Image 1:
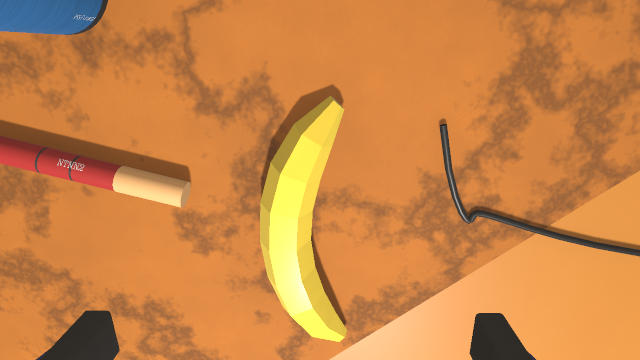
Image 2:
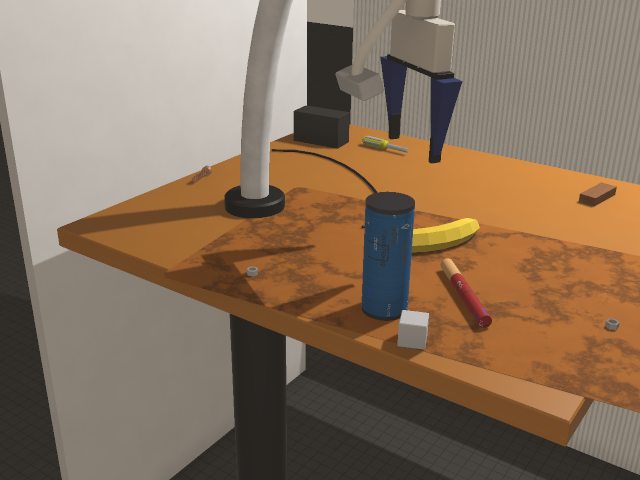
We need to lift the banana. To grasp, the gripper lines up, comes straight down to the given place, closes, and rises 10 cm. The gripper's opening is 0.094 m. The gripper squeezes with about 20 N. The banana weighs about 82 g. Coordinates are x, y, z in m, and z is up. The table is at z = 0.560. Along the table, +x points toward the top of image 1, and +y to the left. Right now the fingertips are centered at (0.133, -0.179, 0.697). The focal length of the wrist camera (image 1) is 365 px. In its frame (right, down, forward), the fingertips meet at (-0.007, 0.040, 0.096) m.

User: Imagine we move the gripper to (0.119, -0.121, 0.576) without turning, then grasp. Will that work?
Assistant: No.
